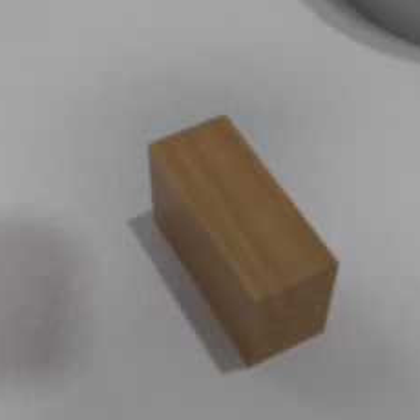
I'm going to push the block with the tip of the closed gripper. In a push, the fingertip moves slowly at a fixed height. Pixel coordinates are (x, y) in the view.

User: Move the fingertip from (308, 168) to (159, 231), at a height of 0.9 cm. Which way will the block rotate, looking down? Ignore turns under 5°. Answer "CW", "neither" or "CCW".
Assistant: CCW
